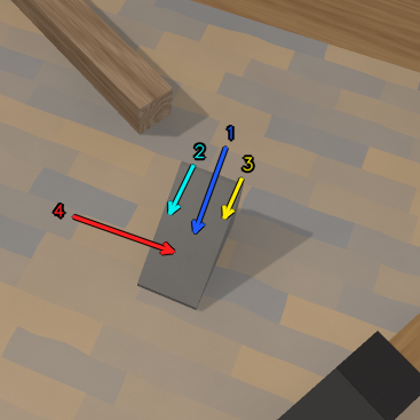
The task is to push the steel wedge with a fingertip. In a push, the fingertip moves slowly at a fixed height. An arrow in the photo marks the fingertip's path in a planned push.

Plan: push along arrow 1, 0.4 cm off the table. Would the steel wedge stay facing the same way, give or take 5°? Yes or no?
Yes
